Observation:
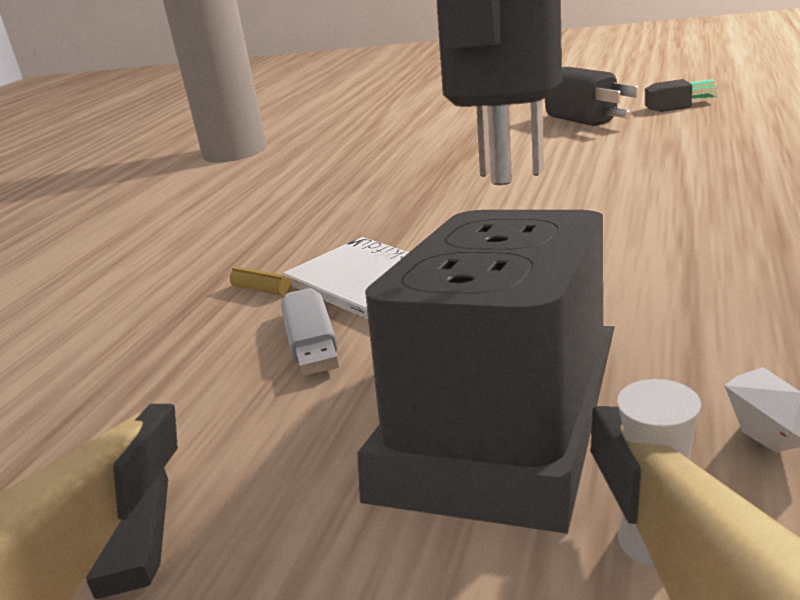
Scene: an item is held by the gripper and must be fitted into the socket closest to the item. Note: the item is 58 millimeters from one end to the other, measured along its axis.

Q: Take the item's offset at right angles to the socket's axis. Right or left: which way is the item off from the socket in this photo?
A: It's off to the right.

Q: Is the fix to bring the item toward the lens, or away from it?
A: Toward the lens, 1.6 mm.

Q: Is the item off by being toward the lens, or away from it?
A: Away from the lens, 1.6 mm.

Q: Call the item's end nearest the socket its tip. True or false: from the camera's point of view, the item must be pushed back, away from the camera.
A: False
